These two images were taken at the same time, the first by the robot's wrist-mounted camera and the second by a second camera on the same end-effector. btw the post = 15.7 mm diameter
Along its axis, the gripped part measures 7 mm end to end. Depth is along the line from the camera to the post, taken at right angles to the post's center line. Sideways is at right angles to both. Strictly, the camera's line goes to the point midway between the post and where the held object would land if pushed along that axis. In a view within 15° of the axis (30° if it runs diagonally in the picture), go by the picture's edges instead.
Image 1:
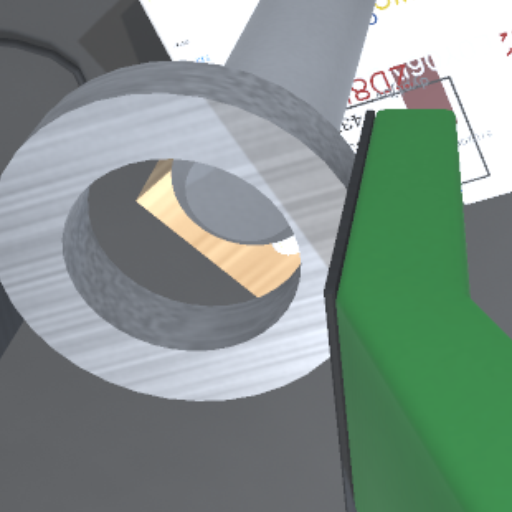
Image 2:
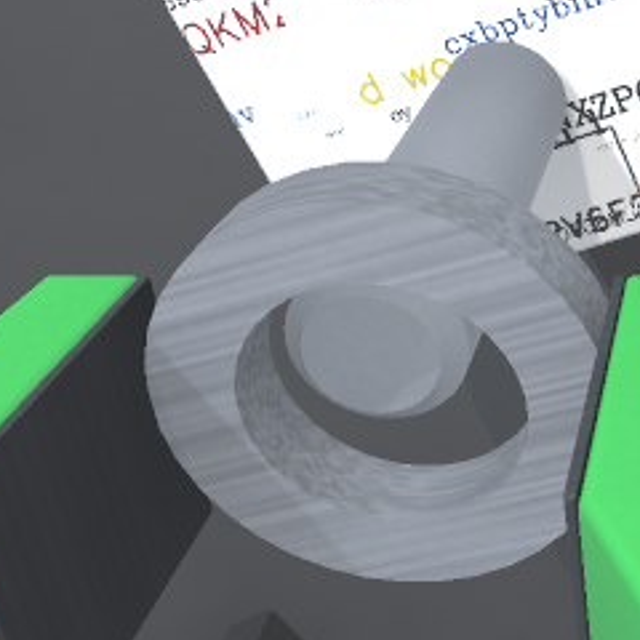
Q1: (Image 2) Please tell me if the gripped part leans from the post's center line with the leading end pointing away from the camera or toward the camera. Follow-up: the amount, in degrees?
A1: toward, 1 degree

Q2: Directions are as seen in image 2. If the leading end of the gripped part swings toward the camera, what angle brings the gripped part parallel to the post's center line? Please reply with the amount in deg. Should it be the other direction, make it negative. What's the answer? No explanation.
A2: -1

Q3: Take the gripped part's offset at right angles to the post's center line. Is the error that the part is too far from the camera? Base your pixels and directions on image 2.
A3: No

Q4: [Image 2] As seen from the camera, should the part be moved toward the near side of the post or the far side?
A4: far

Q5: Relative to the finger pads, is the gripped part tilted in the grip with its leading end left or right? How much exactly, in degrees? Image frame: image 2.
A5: right, 1 degree
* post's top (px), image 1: (242, 194)
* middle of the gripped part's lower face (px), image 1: (200, 218)
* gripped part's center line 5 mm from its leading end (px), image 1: (187, 247)
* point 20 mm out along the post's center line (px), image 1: (189, 325)
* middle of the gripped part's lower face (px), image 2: (407, 357)
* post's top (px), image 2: (370, 356)
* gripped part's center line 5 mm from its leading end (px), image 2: (389, 393)
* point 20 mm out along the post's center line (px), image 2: (287, 516)
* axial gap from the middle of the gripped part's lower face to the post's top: 2.2 mm
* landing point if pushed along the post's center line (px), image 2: (414, 342)
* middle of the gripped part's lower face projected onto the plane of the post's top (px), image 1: (206, 205)
